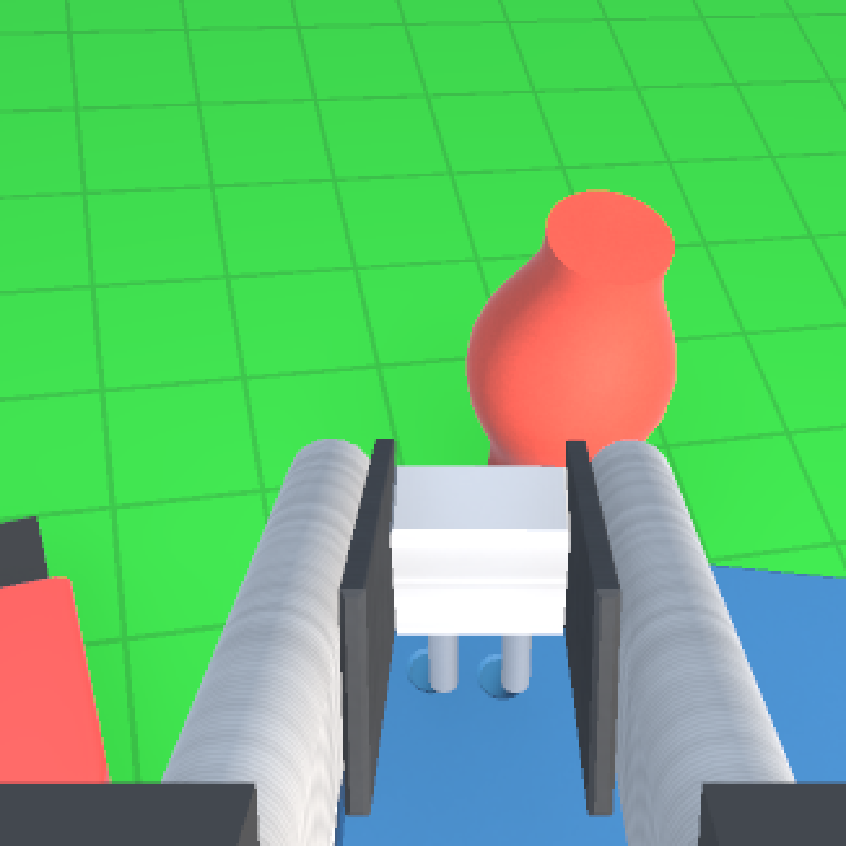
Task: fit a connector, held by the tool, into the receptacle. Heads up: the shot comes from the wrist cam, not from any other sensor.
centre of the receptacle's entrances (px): [466, 673]
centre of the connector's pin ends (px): [479, 681]
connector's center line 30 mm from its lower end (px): [480, 497]
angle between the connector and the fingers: 63°
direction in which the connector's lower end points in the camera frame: [-0.01, 0.72, 0.69]
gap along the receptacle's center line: 1 mm
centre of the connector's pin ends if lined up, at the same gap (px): [467, 669]
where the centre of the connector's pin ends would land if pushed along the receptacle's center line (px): [478, 685]

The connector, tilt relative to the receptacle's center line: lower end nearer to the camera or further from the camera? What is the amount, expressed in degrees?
nearer, 7°

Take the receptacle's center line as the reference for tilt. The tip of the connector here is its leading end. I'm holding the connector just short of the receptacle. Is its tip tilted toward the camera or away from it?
Toward the camera.

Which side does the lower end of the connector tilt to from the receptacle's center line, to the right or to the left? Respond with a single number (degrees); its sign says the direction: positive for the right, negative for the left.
10

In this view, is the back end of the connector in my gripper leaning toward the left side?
Yes

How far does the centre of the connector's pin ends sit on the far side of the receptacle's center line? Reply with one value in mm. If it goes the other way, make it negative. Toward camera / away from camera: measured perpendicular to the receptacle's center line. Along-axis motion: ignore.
-1

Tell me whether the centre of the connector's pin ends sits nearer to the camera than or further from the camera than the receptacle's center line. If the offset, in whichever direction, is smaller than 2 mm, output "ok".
ok
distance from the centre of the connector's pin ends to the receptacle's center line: 2 mm
